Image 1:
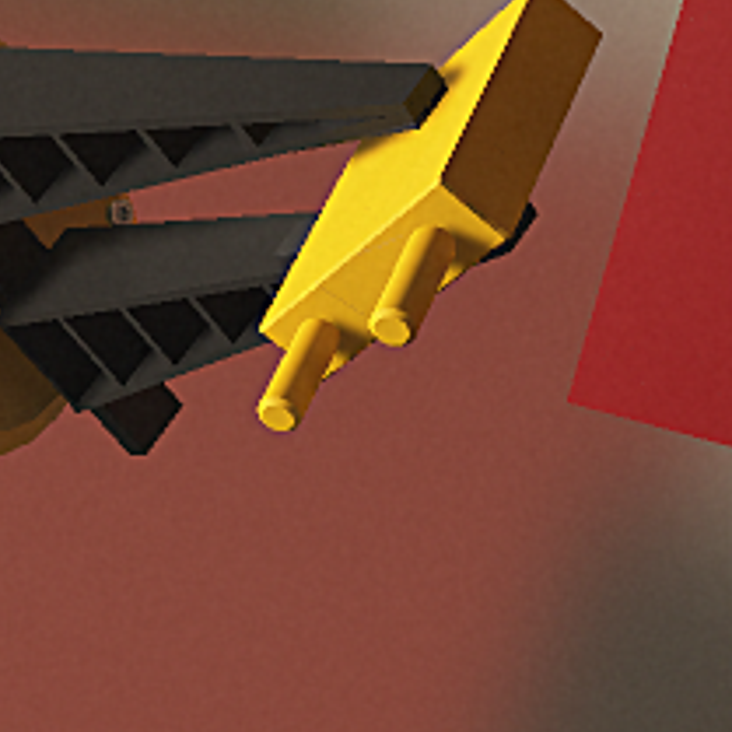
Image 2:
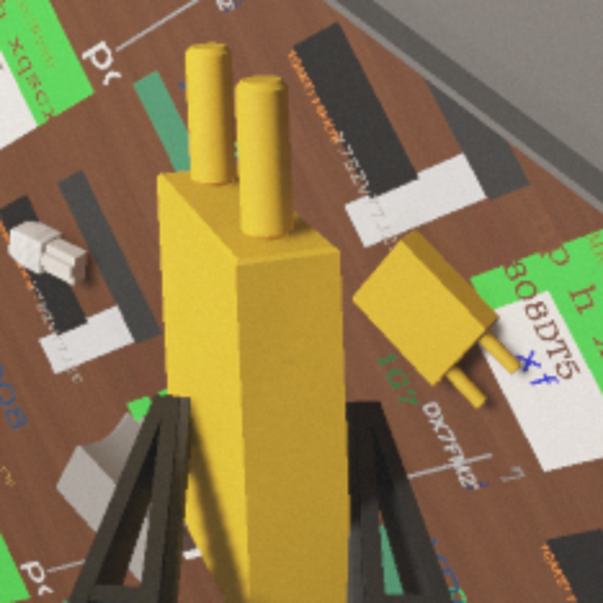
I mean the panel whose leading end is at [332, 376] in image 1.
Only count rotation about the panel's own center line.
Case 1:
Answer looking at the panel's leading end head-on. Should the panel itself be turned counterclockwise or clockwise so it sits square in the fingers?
Clockwise

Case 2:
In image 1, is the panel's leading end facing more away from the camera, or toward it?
Toward
